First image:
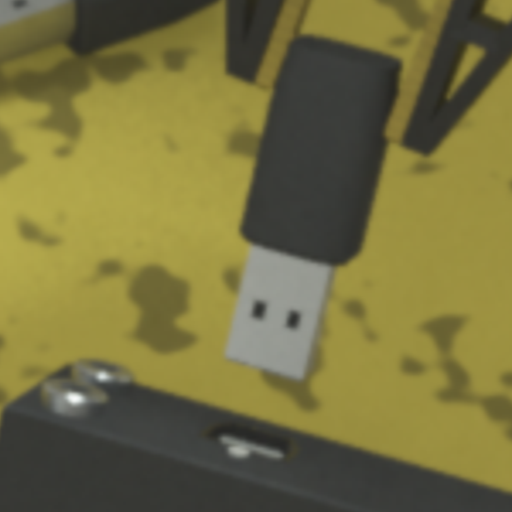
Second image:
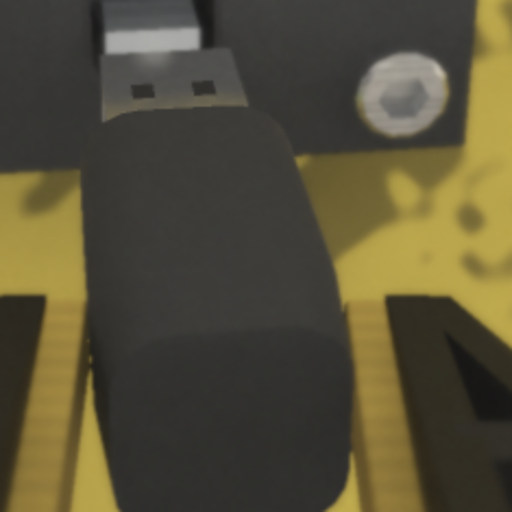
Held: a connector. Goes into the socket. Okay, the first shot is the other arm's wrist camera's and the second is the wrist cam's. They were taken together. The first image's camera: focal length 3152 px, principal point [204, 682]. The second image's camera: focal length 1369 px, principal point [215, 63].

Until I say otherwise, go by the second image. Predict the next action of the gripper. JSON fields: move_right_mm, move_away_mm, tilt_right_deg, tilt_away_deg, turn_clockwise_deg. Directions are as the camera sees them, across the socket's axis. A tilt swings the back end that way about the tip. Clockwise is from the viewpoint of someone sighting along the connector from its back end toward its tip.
{"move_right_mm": -0.1, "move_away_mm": 0.0, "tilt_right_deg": 0, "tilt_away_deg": 0, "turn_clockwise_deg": 0}
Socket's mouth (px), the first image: [252, 440]
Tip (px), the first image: [270, 363]
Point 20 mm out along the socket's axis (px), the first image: [300, 246]
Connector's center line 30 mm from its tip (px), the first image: [343, 64]
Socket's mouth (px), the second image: [153, 49]
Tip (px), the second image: [165, 102]
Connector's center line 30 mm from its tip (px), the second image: [228, 415]
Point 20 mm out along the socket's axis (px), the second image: [183, 201]
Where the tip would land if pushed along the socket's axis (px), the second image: [155, 49]
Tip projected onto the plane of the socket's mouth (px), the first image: [252, 439]
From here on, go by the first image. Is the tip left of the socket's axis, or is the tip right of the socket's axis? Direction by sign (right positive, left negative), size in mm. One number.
-0.1
